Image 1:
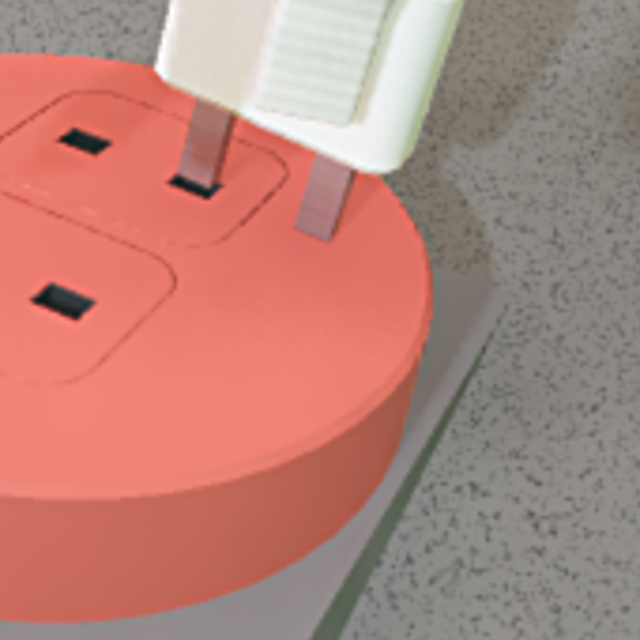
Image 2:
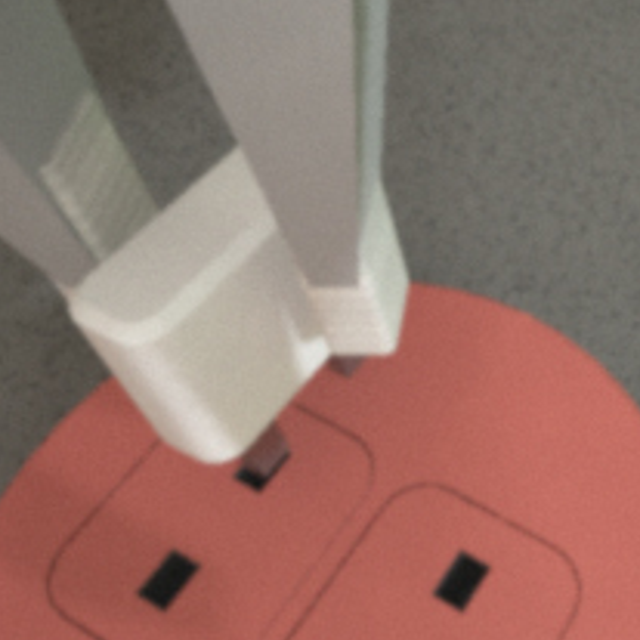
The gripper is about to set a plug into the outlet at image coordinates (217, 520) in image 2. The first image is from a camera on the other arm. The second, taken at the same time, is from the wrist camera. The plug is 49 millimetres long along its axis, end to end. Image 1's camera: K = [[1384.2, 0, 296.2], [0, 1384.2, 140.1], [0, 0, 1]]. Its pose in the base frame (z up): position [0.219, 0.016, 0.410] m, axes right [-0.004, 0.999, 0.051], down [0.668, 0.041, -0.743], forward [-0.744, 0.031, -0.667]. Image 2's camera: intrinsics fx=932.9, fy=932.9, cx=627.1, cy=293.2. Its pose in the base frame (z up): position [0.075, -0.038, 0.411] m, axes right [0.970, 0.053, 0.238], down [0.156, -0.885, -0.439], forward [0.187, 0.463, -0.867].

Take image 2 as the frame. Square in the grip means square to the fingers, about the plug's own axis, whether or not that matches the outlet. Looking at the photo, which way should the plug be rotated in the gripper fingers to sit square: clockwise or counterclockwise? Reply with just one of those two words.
counterclockwise
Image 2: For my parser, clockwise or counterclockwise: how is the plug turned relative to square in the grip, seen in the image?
clockwise
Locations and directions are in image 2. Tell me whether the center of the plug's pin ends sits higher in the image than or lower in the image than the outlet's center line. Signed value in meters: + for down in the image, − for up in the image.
-0.020
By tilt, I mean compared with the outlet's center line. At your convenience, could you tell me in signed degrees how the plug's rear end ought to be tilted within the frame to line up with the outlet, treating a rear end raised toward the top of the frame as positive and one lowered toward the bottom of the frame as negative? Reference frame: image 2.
-6°
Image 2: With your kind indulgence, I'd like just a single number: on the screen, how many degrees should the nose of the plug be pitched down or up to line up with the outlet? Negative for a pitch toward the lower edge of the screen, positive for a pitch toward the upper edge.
+6°
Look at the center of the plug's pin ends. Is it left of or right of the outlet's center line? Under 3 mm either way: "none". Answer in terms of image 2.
right
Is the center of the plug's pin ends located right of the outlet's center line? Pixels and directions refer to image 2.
yes
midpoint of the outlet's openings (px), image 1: (139, 162)
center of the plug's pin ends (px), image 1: (255, 205)
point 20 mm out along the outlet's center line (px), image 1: (150, 59)
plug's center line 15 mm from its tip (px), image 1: (278, 127)
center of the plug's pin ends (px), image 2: (312, 409)
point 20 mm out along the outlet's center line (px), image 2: (171, 473)
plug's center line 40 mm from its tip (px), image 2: (238, 255)
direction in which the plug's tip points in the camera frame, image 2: [0.00, 0.64, 0.77]
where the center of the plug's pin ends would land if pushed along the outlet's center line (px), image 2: (314, 413)
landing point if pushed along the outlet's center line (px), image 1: (254, 212)
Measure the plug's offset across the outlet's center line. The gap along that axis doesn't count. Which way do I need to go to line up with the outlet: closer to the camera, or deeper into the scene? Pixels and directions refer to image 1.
Deeper into the scene.
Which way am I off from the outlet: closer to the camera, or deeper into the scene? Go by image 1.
Closer to the camera.
